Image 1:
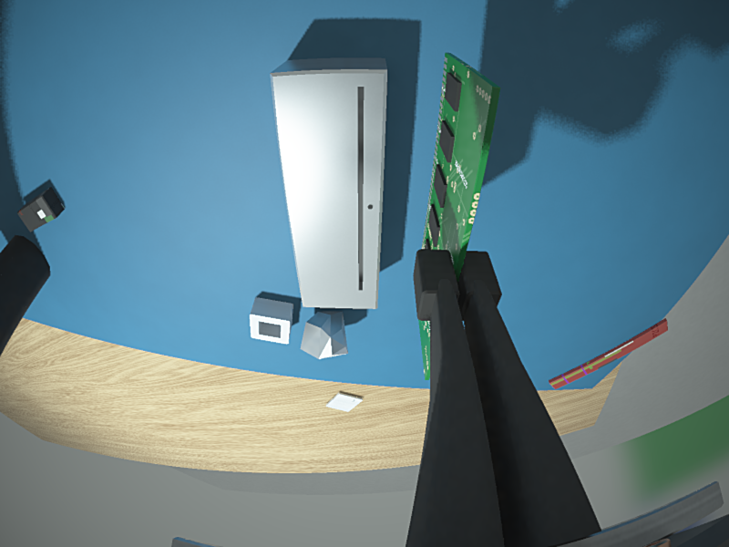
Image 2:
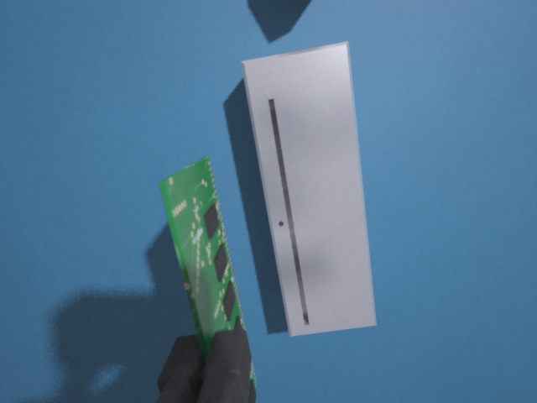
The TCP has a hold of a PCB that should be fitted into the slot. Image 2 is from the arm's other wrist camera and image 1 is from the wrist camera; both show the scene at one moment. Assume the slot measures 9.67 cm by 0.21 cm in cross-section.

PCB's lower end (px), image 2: (233, 281)
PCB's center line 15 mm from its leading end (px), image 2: (227, 303)
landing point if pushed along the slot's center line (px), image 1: (426, 174)
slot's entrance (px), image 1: (360, 206)
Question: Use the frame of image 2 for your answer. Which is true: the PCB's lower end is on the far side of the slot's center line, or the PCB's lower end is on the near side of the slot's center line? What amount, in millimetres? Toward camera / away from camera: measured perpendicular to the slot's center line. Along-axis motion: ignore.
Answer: 21.4 mm to the far side
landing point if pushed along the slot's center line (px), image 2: (237, 265)
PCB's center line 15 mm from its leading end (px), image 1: (438, 217)
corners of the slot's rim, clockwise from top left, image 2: (269, 105), (274, 104), (308, 320), (303, 321)
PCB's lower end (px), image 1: (431, 192)
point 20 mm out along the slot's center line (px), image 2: (293, 240)
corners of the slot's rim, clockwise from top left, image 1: (357, 92), (363, 92), (362, 287), (358, 287)
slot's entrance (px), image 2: (290, 222)
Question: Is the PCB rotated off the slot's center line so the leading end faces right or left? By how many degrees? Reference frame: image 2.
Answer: 1° right
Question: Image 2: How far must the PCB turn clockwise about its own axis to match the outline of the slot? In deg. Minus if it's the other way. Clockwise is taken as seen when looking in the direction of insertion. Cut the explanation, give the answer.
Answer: 0
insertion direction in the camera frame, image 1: [0.02, -0.69, 0.72]
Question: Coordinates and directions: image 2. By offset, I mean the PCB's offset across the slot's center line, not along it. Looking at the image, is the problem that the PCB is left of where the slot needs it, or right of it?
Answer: It's left of it.
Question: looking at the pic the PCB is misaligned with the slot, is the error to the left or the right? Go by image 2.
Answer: to the left
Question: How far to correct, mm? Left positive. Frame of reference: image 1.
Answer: 26.5 mm
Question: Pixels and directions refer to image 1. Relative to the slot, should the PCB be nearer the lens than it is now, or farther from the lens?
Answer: Farther
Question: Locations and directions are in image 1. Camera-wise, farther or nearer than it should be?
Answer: Nearer
